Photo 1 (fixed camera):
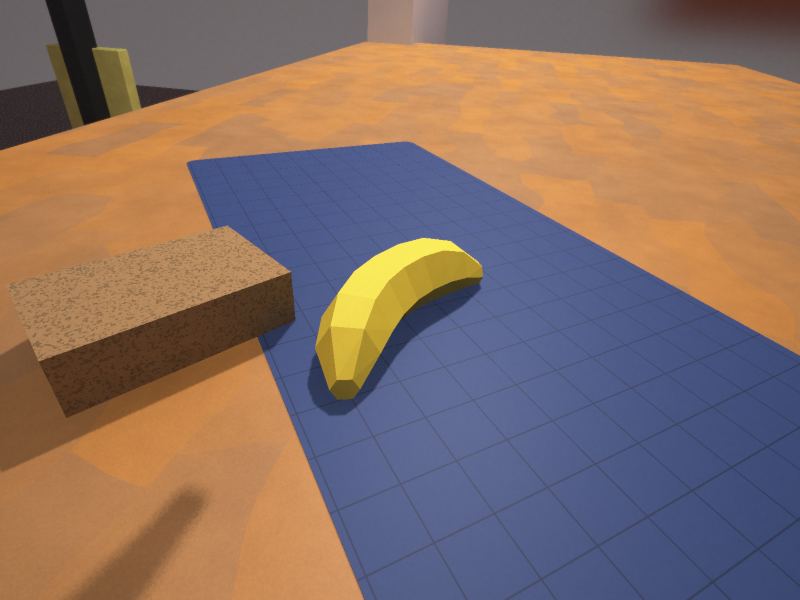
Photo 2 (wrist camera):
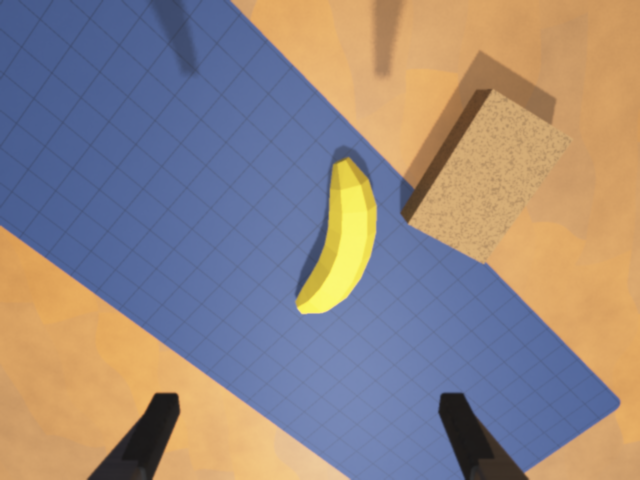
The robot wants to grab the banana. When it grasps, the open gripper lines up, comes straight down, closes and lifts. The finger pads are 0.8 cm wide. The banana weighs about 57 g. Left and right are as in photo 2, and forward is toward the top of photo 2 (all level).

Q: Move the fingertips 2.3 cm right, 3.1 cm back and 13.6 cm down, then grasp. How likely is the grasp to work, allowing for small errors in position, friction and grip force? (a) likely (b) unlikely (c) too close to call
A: c

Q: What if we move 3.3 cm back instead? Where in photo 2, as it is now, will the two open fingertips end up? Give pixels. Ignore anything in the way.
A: [189, 468] and [431, 467]

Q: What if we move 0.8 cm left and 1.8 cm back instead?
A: [164, 439] and [414, 439]
